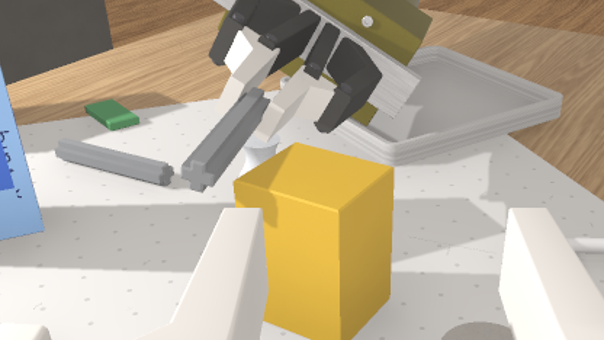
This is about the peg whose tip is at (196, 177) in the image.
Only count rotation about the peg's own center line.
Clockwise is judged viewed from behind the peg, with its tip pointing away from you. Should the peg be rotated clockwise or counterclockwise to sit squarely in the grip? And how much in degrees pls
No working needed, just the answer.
Counterclockwise, 18 deg
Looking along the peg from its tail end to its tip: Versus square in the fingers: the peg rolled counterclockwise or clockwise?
Clockwise
